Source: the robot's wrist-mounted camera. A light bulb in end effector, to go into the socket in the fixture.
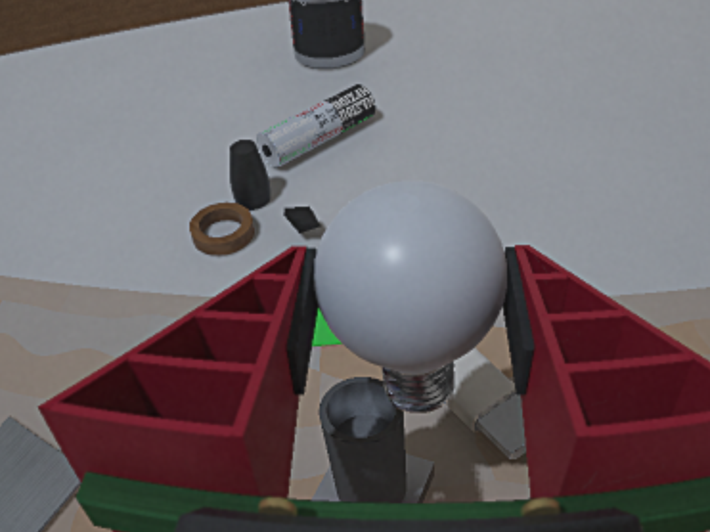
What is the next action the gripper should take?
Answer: Tilt the light bulb's rear end 2° right, pivoting on its leading end. Move the light bulb 14.9 mm left and 3.8 mm farther from the camera. Then guide it straight in.
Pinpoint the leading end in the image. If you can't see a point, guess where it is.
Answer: (419, 387)
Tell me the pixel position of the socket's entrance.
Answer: (360, 408)
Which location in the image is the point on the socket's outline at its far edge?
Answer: (360, 381)
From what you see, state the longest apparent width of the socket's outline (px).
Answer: 69 px
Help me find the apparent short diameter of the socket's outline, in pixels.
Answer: 55 px
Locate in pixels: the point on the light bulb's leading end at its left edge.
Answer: (387, 390)
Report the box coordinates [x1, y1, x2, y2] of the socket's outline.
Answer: [326, 381, 395, 437]
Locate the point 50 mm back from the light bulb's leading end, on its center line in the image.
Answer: (407, 237)
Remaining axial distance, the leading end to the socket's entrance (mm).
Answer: 13.8 mm
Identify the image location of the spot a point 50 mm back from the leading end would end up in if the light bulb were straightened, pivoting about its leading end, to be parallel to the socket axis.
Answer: (417, 236)
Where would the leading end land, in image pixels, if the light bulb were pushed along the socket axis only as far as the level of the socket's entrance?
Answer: (419, 416)
